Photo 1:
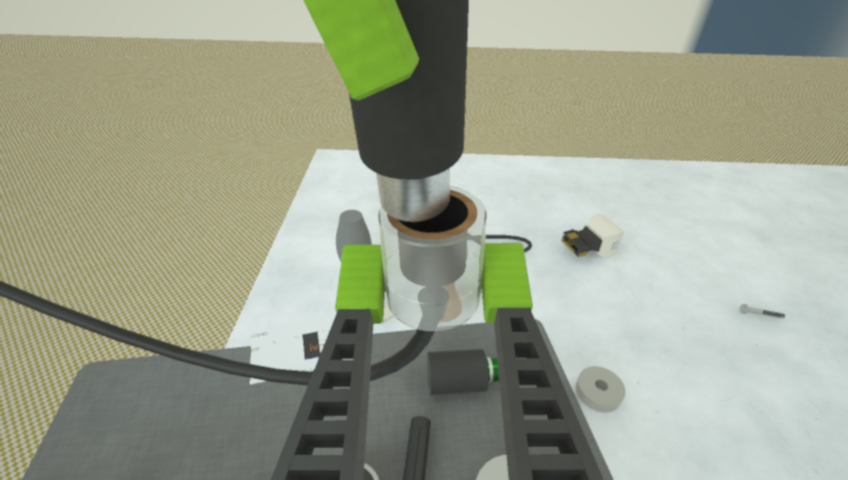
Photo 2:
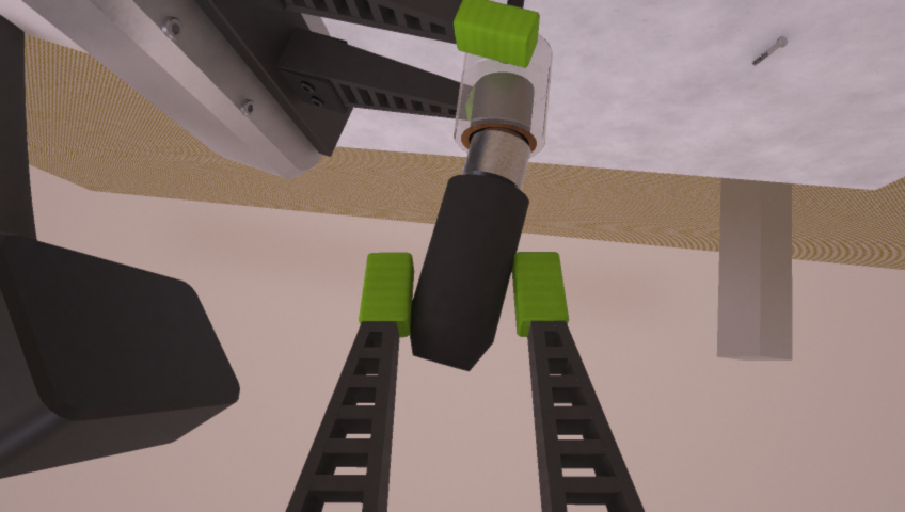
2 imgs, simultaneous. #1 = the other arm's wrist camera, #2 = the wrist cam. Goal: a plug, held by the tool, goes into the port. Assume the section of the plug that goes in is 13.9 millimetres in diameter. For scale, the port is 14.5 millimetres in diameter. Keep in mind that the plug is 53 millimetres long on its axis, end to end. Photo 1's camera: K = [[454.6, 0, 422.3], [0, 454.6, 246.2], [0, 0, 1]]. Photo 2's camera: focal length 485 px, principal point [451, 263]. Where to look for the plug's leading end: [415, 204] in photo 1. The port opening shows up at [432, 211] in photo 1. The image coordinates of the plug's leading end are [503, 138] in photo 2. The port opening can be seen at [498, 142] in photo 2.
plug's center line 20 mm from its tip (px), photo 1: [409, 116]
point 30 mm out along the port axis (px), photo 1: [430, 55]
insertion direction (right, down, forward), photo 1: [0.02, 0.78, 0.63]
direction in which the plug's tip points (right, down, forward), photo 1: [0.04, 0.68, 0.73]
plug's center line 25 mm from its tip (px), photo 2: [475, 239]
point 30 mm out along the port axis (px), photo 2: [484, 263]
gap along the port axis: 0.9 mm
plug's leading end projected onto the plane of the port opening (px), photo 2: [503, 135]
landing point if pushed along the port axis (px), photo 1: [415, 208]
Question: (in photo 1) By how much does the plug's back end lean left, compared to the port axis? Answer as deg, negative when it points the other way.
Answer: 0.9
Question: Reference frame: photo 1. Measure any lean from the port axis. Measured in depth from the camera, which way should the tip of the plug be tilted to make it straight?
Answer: Toward the camera
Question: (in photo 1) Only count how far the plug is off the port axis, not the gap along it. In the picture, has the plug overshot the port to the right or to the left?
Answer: It has overshot to the left.
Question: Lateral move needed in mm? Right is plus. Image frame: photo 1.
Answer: 3.4 mm
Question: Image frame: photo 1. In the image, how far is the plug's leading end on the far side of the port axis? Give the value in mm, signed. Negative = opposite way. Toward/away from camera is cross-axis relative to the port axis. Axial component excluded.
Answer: 1.3
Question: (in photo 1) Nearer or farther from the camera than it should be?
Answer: farther
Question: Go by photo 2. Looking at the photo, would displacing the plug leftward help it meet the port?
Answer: Yes
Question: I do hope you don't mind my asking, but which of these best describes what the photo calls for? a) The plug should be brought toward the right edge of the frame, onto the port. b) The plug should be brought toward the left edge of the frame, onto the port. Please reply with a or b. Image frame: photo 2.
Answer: b
